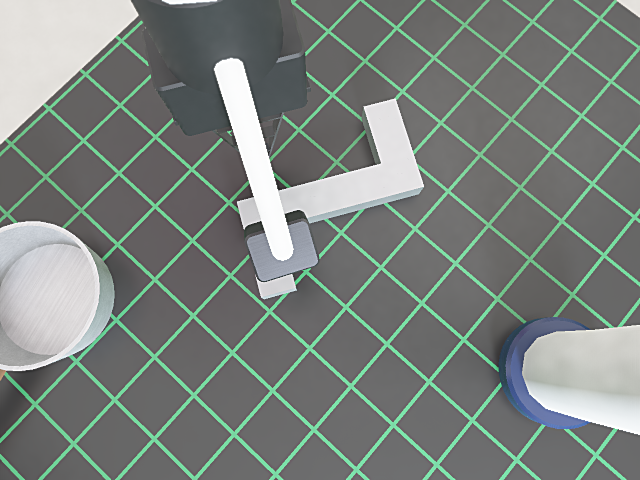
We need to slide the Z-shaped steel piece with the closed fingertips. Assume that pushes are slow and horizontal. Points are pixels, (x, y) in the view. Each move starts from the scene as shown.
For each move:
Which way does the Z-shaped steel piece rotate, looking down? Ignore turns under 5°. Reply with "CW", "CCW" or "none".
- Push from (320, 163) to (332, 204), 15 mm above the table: none
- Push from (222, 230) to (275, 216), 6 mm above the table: none
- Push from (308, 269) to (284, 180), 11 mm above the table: CW
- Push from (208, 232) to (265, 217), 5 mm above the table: none
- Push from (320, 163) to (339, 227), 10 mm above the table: none
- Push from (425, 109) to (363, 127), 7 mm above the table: CCW
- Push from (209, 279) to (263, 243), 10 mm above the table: none
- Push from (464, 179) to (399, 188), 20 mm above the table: none
